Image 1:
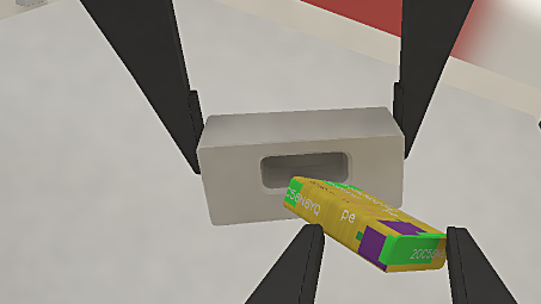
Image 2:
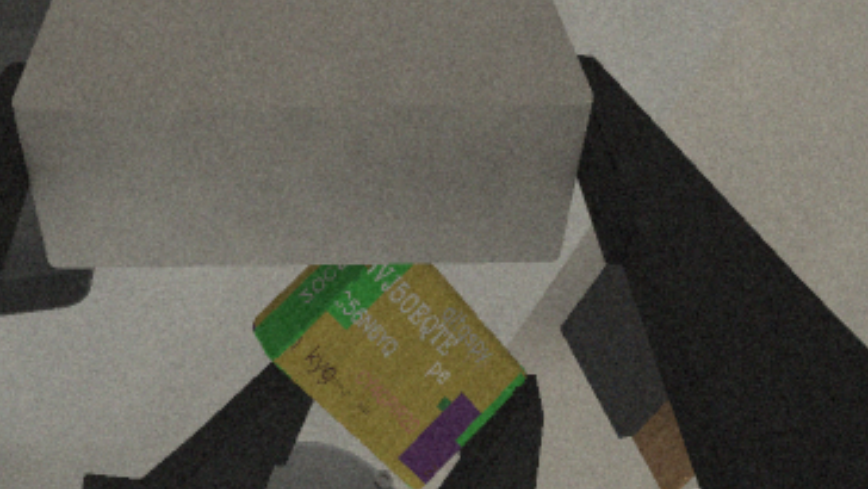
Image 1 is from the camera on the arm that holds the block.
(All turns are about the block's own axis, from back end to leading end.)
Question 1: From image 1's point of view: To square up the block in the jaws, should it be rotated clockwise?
No

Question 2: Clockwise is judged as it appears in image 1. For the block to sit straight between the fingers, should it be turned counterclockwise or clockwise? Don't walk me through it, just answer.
Counterclockwise
